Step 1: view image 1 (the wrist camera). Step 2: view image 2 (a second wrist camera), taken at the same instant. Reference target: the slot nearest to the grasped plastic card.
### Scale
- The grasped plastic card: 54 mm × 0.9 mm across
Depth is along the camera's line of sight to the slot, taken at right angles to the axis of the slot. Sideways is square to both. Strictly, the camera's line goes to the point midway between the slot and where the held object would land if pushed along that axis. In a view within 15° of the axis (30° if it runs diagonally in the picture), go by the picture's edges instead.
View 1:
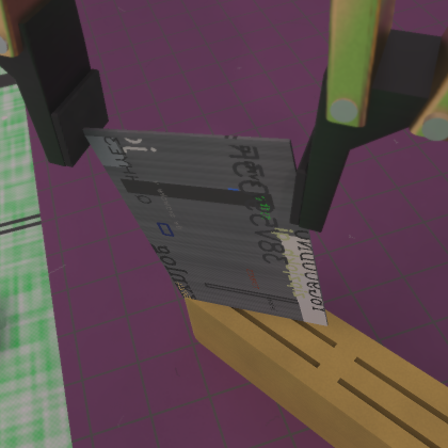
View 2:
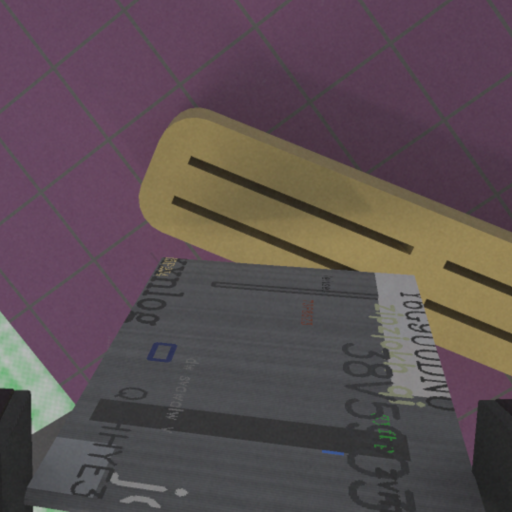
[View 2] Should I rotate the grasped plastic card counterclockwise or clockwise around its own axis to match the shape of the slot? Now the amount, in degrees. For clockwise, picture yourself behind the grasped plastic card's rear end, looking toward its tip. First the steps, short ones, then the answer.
Across its tip, its midline runs from (168, 259) to (407, 276)
Matched to the slot, that would run from (176, 220) to (393, 316)
So it's rolled about 21° counterclockwise
So: Clockwise, 21 degrees
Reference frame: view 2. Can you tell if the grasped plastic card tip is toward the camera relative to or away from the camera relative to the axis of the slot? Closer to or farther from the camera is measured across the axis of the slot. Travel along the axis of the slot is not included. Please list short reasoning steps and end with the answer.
View 2: tip at (283, 267), slot at (282, 244)
View 1: tip at (251, 310), slot at (256, 322)
Let g be the gap along the axis, d the offset away from view 2's camera, and s the offset to the right in view 2
s ≈ -1.5 mm
In view 2 it looks 4.9 mm out along the axis: 0.26 g + 0.97 d + 0.02 s = 4.9
In view 1 it looks 4.3 mm out along the axis: 0.5 g - 0.86 d - 0.02 s = 4.3
Solving: g = 11.8 mm, d = 1.9 mm
So: Away
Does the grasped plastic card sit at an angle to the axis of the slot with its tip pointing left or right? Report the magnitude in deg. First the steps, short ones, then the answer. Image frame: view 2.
Tip at (283, 267)
50 mm back along its center line: (266, 380)
If it were straight, that would be at (311, 355)
The difference has a component of 50.7 px left
At about 6.49 px/mm, that's 50.7 / 6.49 = 7.8 mm
Its rear end leans asin(7.8 / 50) = 9° that way, so its tip points right
So: Right, 9 degrees
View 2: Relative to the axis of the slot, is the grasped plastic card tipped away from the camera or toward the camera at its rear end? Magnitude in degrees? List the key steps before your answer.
Tip at (283, 267)
50 mm back along its center line: (266, 380)
If it were straight, that would be at (311, 355)
The difference has a component of 13.2 px away from the camera
At about 6.06 px/mm, that's 13.2 / 6.06 = 2.2 mm
Its rear end leans asin(2.2 / 50) = 3° that way, so its tip points toward the camera
So: Away, 3 degrees
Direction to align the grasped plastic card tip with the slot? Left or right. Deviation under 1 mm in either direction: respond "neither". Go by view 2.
Right
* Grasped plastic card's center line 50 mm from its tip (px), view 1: (215, 225)
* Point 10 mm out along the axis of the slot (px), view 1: (255, 307)
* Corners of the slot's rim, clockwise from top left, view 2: (175, 195), (393, 285), (389, 293), (172, 204)
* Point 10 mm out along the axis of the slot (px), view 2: (286, 255)
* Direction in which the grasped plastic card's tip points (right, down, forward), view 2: [0.25, -0.31, 0.92]
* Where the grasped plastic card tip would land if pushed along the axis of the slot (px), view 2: (278, 253)
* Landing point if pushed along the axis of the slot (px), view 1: (252, 326)
